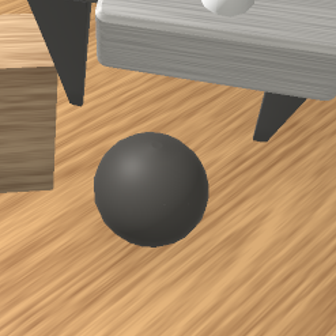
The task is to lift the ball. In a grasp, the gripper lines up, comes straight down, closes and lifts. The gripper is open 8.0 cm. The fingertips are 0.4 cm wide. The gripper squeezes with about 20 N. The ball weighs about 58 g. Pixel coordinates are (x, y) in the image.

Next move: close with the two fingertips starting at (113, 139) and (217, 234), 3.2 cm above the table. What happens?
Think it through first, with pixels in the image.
Way in: clear.
The fingers overlap it by 2.5 cm from their tips.
Width at the pads: 5.5 cm
Once gripped, the pads press on it about 10° from head-on.
Weight: about 58 g
Center of mass: (150, 189), 0.5 cm horizontally from the middle of where it's gripped
The pads can hold that.
Answer: It's held firmly, and lifts cleanly.
